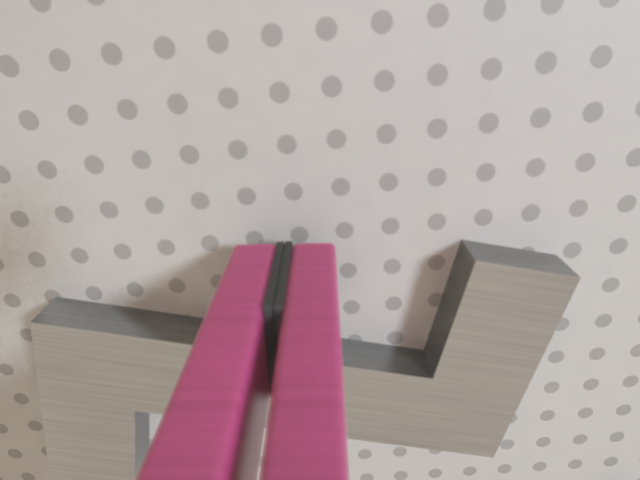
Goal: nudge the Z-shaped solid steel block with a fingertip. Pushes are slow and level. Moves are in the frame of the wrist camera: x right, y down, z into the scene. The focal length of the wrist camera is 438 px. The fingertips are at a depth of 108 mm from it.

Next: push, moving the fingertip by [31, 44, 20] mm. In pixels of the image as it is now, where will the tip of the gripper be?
[399, 425]

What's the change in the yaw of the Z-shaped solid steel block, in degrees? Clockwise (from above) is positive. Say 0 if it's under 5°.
21
